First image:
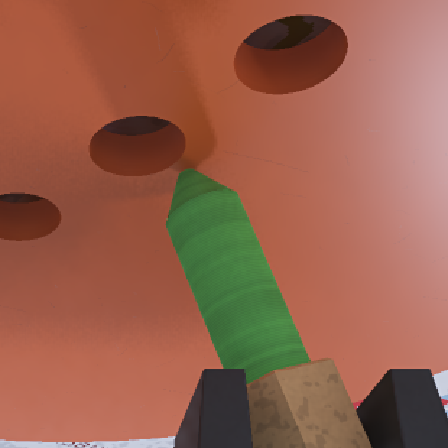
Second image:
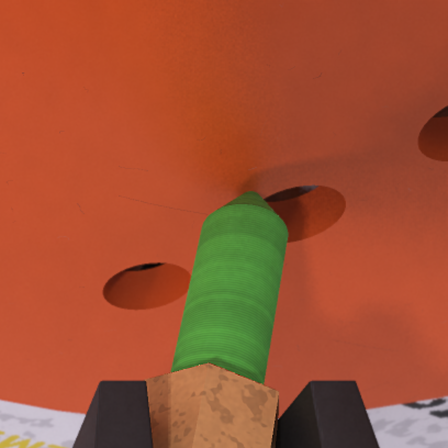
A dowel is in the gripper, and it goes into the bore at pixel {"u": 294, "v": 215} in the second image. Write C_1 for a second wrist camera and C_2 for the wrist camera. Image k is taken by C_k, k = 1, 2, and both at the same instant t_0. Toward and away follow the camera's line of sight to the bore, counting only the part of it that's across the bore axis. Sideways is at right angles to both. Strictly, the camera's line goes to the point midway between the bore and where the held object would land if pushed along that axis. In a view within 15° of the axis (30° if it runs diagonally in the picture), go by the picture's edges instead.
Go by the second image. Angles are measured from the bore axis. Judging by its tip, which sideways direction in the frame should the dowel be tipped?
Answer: Left

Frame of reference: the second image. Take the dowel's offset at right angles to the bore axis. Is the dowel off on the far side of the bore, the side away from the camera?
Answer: No

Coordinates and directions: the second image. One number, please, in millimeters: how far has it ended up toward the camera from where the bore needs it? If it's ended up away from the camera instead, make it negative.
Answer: +8 mm

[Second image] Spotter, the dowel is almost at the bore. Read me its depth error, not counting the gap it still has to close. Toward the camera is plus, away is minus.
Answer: +8 mm

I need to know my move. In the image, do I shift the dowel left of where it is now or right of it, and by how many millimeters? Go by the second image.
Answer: Right of it, 5 mm

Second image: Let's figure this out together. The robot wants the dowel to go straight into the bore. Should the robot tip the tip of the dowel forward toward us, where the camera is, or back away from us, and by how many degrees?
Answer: Forward toward us, 12.1 degrees.
